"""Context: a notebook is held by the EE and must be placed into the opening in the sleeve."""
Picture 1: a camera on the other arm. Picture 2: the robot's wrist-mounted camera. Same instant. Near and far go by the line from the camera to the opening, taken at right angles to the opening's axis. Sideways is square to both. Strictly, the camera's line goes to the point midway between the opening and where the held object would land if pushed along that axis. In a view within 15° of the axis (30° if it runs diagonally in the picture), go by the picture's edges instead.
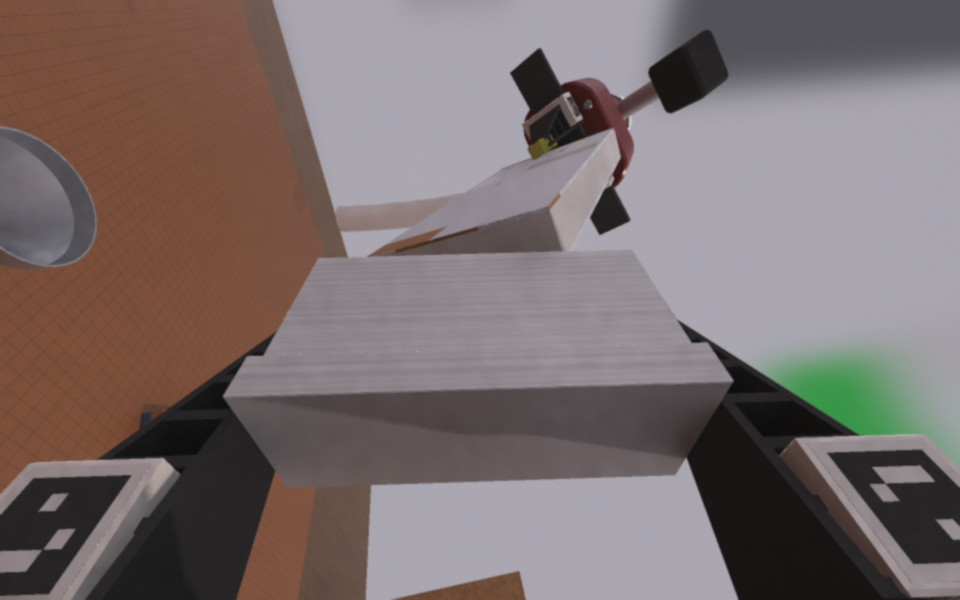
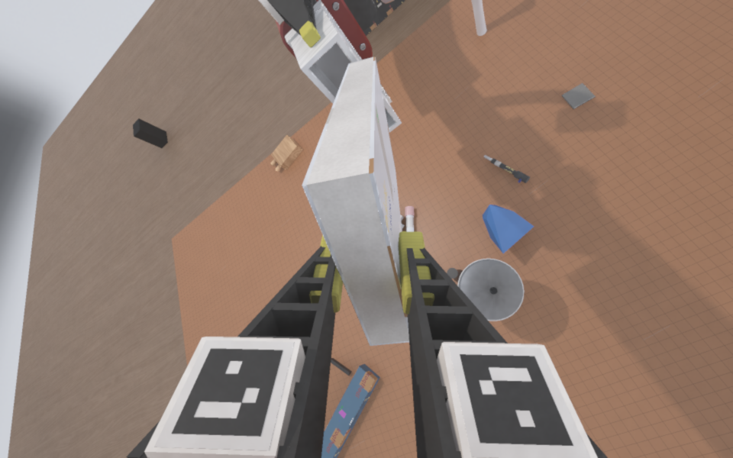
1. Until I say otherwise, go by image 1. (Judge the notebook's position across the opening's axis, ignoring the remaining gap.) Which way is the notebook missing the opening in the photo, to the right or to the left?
It's missing it to the left.
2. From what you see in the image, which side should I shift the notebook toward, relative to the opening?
The right
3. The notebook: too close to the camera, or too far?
Too close
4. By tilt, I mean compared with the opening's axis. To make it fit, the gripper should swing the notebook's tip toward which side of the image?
Right
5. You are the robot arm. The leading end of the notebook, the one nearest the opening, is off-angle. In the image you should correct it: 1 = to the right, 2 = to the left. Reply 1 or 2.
1
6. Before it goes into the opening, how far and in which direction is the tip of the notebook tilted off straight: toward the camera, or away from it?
5° toward the camera
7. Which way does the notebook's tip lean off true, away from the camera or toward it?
Toward
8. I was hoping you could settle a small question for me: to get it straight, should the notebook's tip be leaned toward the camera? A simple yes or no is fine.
No
